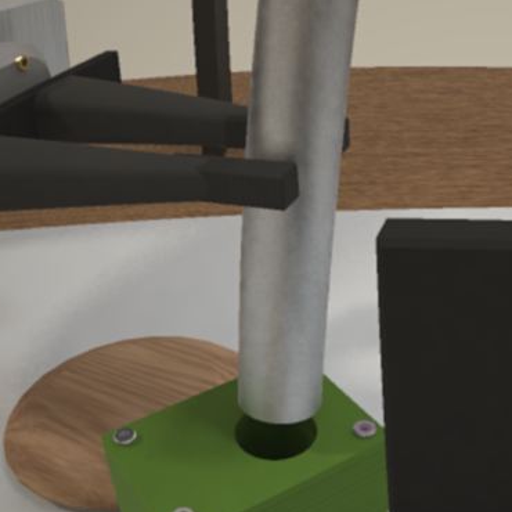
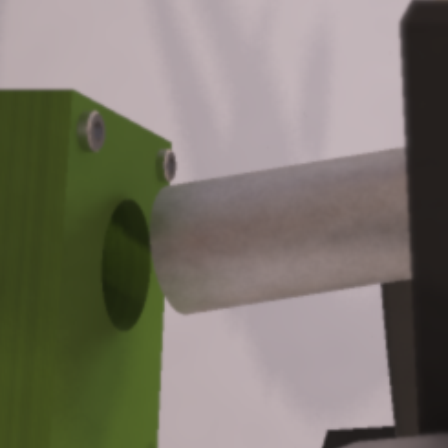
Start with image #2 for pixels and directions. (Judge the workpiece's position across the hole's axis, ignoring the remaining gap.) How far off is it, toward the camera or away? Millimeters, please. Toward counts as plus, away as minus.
+0.9 mm

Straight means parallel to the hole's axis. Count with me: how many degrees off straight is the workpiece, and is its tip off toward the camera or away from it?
5.1 degrees, away from the camera.

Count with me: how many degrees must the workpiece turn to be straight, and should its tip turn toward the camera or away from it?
5.1 degrees, toward the camera.

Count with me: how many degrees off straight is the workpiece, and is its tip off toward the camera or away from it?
5.1 degrees, away from the camera.

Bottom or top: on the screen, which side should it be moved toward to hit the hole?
bottom

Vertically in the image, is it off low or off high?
High

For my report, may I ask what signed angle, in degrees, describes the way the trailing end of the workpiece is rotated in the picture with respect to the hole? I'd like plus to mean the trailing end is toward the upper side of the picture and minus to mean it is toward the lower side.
+8.5°

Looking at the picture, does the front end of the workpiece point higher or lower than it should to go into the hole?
lower
